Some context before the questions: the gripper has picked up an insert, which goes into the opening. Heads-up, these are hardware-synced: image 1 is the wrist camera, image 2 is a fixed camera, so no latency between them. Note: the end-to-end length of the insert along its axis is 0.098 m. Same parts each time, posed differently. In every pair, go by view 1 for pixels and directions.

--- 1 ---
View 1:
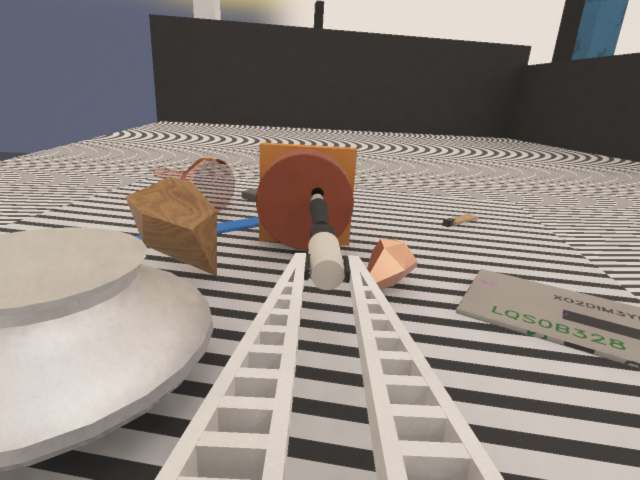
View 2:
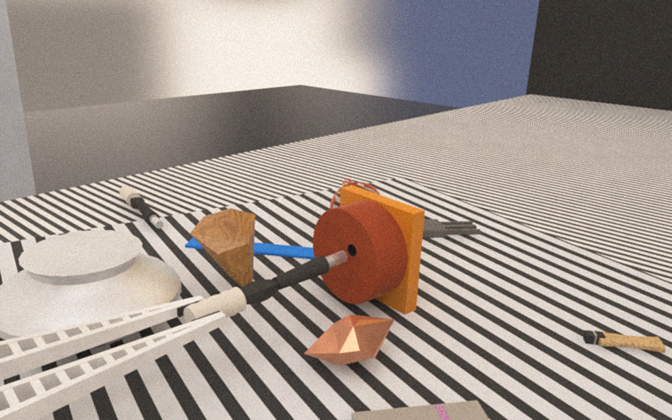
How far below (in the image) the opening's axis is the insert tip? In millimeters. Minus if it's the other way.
+1.8

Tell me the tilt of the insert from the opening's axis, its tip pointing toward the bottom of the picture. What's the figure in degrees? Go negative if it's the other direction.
-1.6

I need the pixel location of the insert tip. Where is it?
[317, 199]

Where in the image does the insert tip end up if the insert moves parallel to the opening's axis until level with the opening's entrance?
[317, 196]

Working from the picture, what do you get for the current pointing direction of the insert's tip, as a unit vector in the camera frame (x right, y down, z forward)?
[-0.04, -0.36, 0.93]

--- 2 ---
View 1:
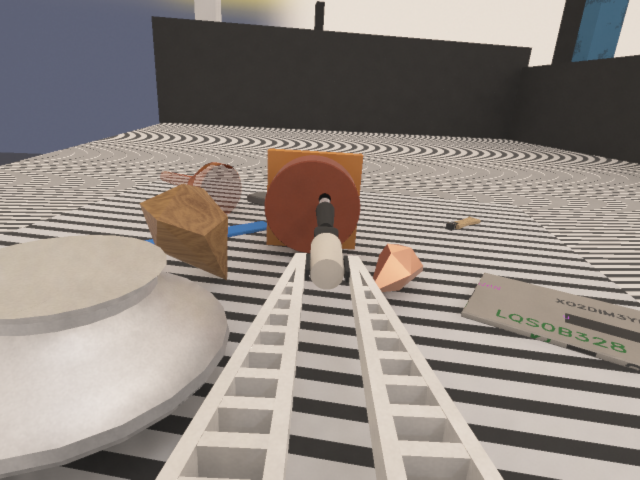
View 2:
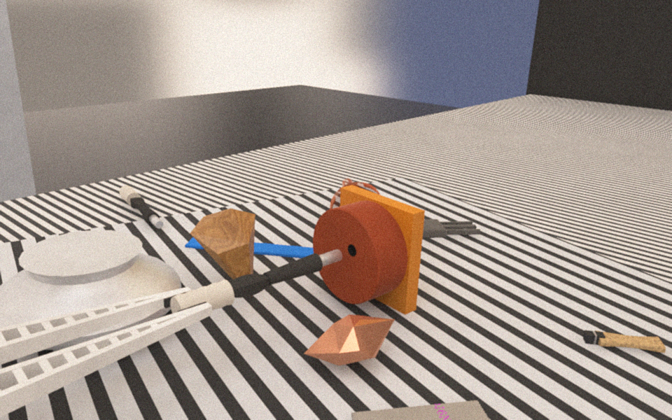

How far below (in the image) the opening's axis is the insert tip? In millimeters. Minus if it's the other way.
0.0

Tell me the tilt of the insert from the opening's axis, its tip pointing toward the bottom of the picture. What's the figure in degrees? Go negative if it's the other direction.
0.0

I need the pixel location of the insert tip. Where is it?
[324, 203]

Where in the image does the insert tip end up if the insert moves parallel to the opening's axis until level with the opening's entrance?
[324, 199]

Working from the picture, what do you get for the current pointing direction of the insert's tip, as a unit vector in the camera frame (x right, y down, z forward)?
[0.00, -0.33, 0.94]

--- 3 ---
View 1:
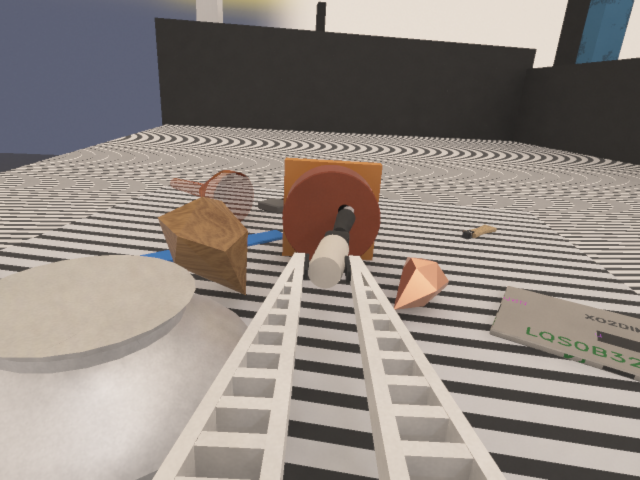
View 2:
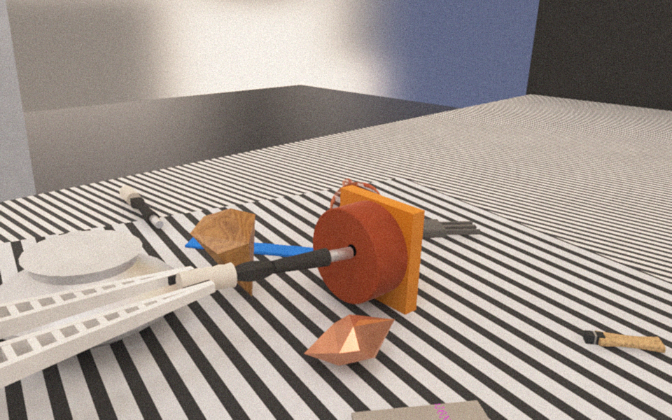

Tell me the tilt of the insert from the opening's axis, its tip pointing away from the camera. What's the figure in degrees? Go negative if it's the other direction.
+4.9

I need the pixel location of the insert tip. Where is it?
[348, 211]

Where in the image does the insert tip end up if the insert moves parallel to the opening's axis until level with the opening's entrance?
[348, 210]

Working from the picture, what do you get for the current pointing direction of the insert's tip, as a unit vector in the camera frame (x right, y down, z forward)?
[0.15, -0.28, 0.95]

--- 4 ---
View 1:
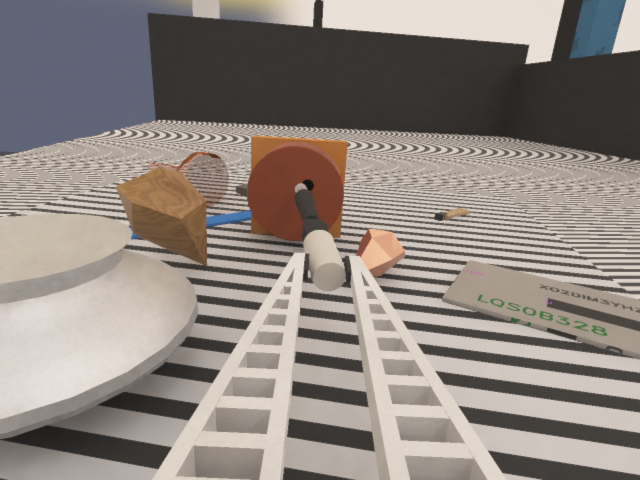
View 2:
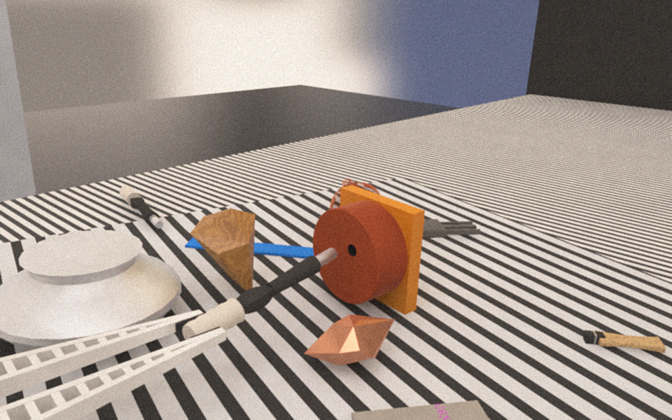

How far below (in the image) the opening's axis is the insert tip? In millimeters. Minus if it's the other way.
-0.5

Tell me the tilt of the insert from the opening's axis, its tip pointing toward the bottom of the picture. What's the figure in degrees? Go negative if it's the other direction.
-5.8

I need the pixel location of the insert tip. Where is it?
[300, 188]

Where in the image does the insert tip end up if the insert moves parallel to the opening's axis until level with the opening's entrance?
[301, 184]

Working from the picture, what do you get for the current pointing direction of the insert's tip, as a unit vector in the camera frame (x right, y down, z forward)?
[-0.14, -0.42, 0.89]
